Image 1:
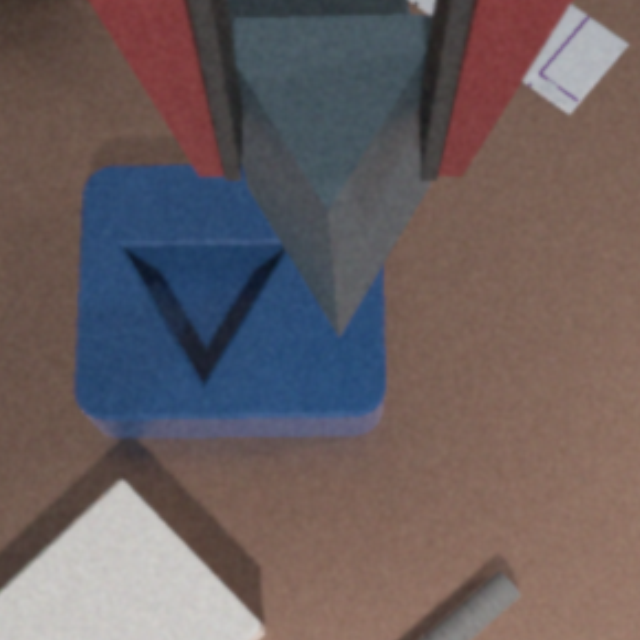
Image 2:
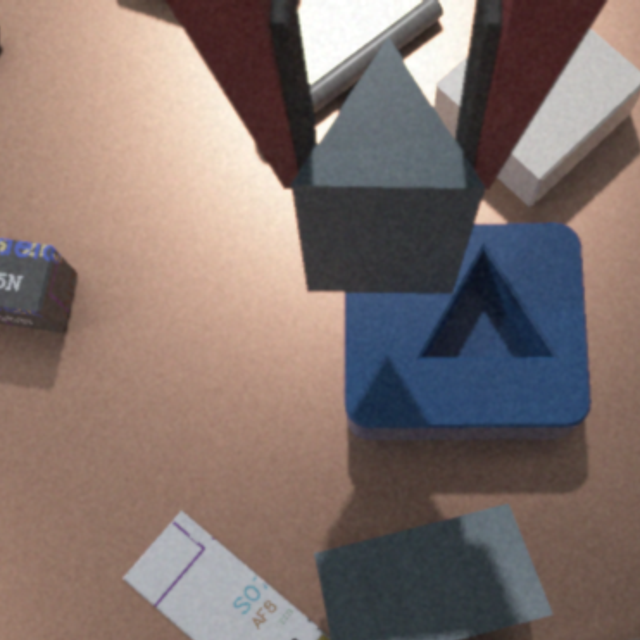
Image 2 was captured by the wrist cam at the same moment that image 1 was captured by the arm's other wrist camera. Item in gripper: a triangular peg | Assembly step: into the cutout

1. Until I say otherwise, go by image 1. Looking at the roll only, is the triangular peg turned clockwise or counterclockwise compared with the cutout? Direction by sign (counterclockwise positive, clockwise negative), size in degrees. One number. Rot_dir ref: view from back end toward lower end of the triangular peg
-1

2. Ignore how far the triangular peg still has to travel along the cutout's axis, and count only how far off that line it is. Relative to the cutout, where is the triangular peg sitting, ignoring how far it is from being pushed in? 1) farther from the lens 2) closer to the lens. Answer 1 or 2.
2

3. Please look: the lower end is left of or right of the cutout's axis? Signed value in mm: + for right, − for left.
+24.7

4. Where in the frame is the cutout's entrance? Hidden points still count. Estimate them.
(204, 288)

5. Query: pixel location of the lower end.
(339, 236)

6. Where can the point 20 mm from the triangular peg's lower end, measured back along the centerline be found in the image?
(335, 179)

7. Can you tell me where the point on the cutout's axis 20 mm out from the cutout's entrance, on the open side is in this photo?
(190, 246)

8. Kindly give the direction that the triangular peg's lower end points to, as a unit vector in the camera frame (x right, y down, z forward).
[0.04, 0.21, 0.98]

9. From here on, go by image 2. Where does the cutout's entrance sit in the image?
(486, 319)

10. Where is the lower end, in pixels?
(380, 253)

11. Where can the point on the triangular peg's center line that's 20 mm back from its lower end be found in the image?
(383, 210)

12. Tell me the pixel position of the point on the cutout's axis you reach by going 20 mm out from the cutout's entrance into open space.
(497, 290)

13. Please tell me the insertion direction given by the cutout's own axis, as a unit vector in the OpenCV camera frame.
[-0.01, 0.21, 0.98]

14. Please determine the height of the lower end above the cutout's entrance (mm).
32.0 mm

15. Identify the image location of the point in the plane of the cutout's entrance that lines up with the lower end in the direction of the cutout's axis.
(379, 305)

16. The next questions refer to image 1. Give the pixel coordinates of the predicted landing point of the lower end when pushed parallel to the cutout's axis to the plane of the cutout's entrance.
(339, 305)
